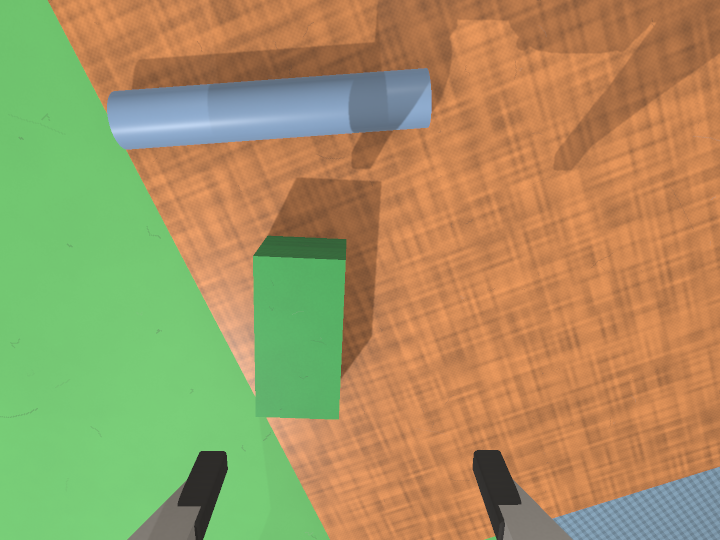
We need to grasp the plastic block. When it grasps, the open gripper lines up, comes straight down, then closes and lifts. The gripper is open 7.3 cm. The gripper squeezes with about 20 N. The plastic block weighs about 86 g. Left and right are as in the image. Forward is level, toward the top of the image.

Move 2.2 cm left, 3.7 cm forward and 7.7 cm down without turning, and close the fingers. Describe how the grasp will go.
It's held firmly, and lifts cleanly.
